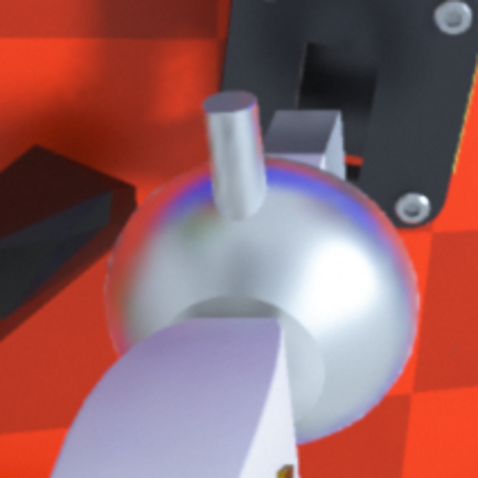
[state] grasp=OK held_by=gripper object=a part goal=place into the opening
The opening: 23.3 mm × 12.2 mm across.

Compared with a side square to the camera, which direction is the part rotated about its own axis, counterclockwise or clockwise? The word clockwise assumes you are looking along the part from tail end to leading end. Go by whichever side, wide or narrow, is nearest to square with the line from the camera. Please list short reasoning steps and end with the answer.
Across its leading end, its midline runs from (286, 168) to (344, 168)
Square to the camera, that would run from (287, 158) to (343, 177)
So it's rolled about 22° counterclockwise
Final answer: counterclockwise
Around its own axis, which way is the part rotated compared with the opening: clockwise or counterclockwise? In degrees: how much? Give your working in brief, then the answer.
Across its leading end, its midline runs from (286, 168) to (344, 168)
Matched to the opening, that would run from (286, 162) to (344, 173)
So it's rolled about 13° counterclockwise
Final answer: 13° counterclockwise
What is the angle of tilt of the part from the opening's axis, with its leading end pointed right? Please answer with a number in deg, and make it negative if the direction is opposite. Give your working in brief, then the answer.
Leading end at (315, 168)
50 mm back along its center line: (232, 391)
If it were straight, that would be at (255, 393)
The difference has a component of 22.7 px left
At about 9.3 px/mm, that's 22.7 / 9.3 = 2.4 mm
Its tail end leans asin(2.4 / 50) = 3° that way, so its leading end points right
Final answer: +3
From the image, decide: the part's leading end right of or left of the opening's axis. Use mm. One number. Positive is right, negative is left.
-0.4
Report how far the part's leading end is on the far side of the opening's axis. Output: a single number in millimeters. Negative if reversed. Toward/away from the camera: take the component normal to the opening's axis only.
+3.4
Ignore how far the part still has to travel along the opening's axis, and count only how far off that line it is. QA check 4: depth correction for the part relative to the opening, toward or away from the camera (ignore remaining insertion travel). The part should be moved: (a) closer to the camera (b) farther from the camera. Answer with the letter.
a
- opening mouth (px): (332, 113)
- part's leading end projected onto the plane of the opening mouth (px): (325, 131)
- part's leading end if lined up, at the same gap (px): (322, 149)
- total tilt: 3°
